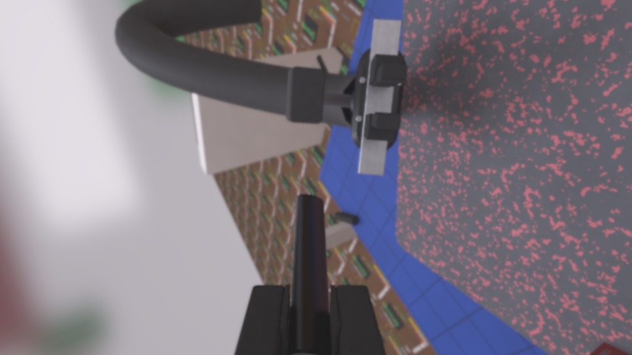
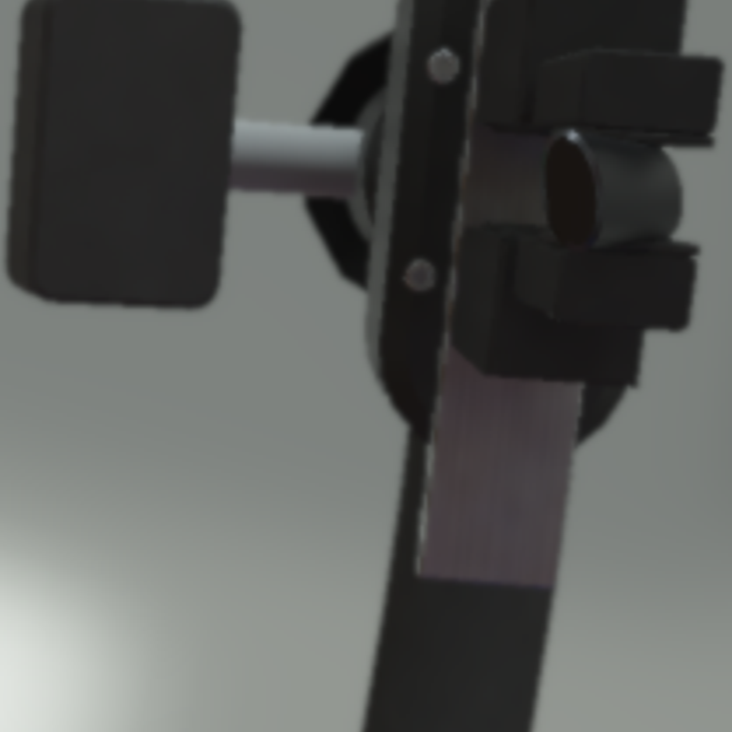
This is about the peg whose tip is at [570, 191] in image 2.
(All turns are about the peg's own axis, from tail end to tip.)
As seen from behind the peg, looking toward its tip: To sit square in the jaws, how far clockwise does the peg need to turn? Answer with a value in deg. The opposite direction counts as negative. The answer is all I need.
-17
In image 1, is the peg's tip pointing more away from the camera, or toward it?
away
